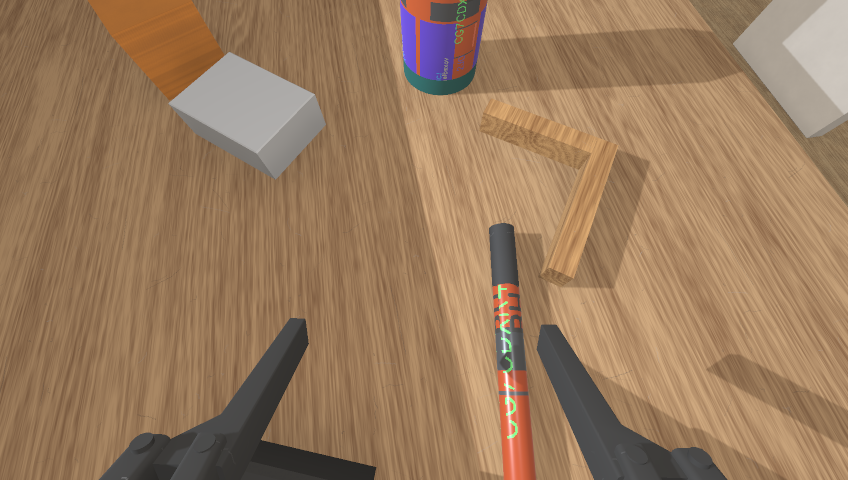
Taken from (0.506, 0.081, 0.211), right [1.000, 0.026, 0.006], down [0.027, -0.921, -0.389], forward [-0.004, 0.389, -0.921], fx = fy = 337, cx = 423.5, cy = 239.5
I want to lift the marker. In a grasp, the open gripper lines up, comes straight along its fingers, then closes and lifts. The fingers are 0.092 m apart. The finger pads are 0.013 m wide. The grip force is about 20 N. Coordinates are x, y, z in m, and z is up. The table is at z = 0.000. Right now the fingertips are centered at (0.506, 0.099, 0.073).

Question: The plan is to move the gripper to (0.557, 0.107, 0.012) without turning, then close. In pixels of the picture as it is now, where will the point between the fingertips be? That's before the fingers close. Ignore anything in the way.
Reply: (513, 336)

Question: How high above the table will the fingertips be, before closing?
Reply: 0.012 m

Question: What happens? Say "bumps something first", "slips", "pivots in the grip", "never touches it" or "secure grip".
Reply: secure grip
